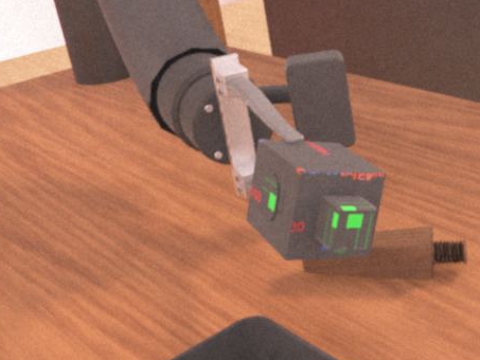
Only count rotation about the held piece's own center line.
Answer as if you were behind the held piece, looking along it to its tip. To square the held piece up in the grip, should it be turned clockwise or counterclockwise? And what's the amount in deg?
clockwise, 19 deg
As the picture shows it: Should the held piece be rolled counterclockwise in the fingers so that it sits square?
yes
